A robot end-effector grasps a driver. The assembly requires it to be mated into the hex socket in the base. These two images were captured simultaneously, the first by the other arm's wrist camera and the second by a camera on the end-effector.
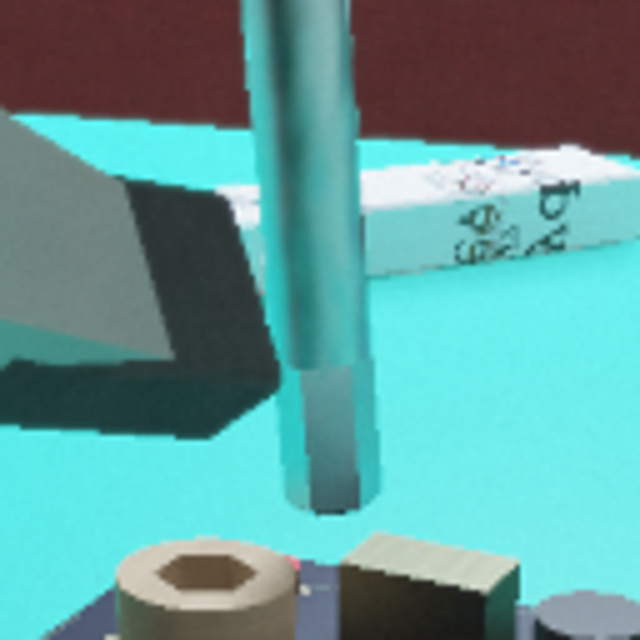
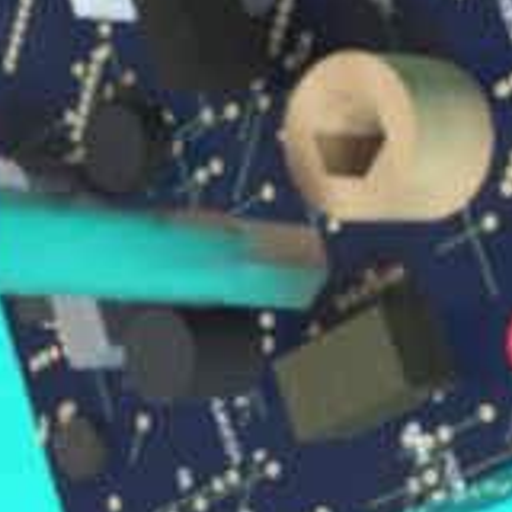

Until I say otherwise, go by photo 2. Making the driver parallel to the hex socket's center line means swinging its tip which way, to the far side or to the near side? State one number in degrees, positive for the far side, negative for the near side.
-4
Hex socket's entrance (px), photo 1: (206, 573)
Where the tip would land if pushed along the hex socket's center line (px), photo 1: (333, 549)
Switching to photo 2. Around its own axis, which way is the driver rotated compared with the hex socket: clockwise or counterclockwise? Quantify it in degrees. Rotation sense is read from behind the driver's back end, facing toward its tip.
Clockwise, 1 degree
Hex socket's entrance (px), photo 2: (348, 135)
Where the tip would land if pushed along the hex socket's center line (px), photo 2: (326, 264)
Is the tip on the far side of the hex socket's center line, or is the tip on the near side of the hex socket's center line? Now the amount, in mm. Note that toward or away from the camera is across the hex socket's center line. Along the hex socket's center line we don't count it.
Far side, 1.7 mm
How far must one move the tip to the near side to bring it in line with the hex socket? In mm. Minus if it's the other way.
1.7
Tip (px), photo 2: (295, 265)
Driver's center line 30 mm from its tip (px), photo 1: (297, 35)
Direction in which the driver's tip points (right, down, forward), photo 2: [0.67, 0.08, 0.74]
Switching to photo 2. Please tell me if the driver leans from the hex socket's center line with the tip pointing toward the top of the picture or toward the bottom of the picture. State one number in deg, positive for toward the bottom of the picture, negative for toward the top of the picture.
4
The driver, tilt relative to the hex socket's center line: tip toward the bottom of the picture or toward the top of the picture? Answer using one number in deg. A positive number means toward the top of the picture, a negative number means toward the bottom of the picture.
-4
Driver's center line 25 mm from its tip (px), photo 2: (55, 243)
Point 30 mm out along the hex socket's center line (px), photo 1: (206, 104)
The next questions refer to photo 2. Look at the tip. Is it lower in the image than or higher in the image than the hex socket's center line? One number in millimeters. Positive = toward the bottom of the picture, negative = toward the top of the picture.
9.0
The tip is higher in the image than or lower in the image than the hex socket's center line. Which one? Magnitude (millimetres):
Lower, 9.0 mm
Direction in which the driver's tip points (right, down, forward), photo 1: [0.08, 0.92, 0.37]
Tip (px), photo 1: (334, 501)
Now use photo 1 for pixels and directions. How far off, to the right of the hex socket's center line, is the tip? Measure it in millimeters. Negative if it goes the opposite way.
8.1
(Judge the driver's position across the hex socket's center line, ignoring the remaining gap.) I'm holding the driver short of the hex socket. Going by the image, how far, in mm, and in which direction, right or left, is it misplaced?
8.1 mm, right
